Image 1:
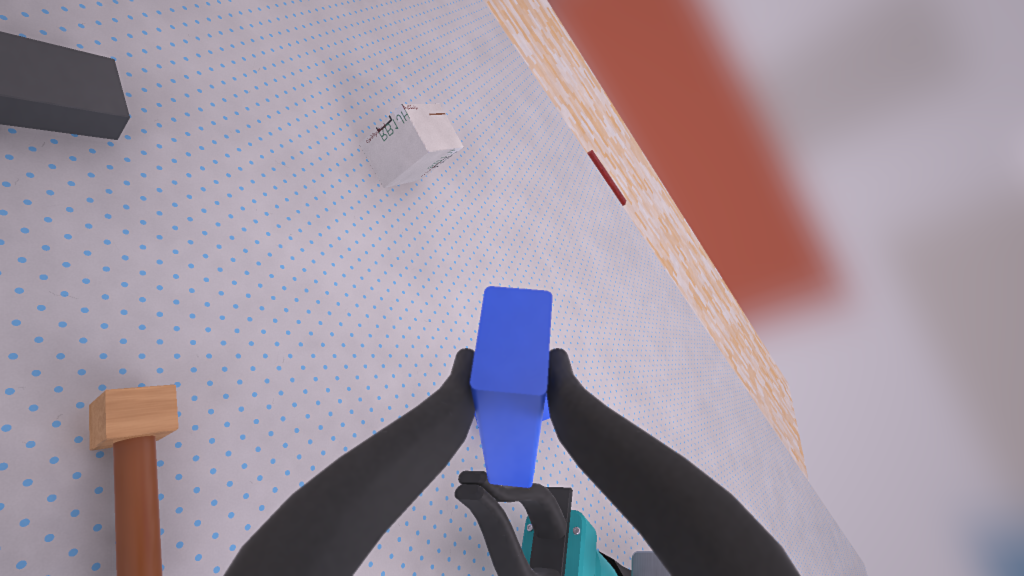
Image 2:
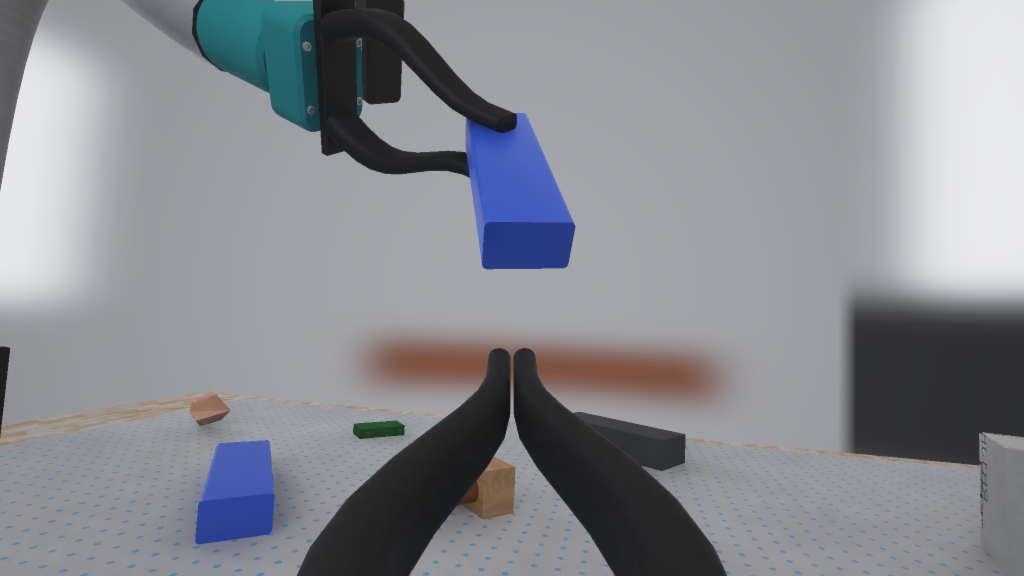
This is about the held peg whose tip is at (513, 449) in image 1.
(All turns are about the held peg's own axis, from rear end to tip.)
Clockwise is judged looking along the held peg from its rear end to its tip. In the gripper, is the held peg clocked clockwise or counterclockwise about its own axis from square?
Clockwise
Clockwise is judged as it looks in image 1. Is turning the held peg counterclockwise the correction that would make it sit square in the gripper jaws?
Yes
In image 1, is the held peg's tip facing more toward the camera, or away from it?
Away
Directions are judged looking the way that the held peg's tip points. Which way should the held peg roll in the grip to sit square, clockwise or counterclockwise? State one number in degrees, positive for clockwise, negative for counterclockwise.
-6
